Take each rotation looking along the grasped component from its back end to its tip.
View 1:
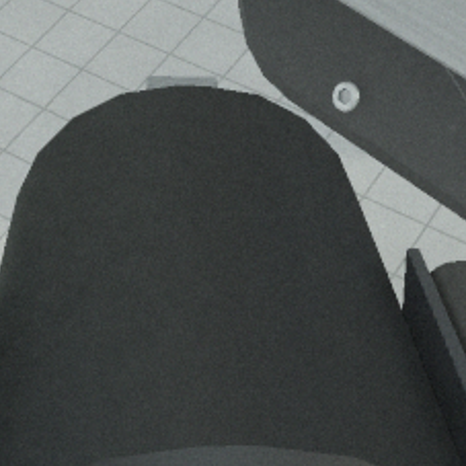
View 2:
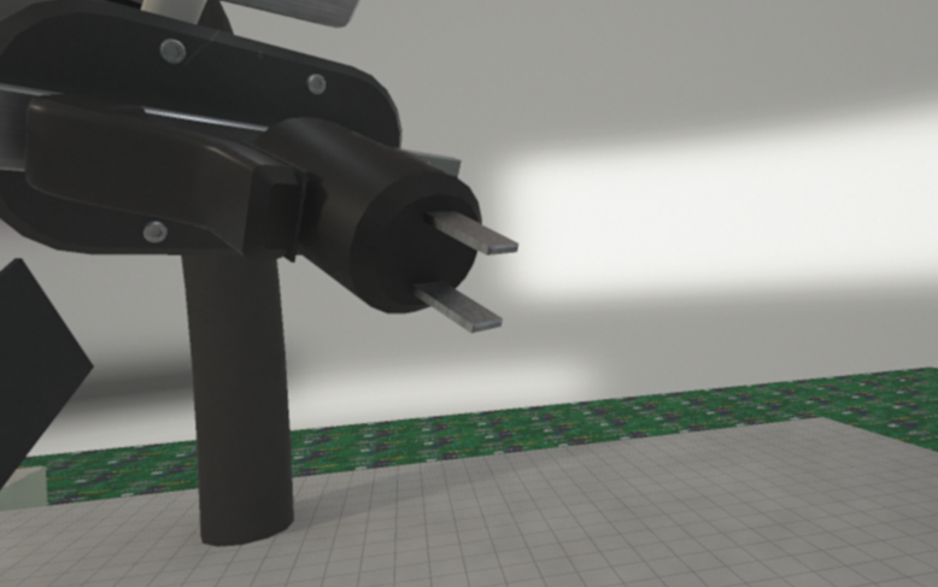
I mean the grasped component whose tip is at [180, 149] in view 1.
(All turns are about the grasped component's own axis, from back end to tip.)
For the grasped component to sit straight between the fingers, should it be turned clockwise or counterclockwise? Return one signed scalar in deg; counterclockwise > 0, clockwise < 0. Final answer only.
5
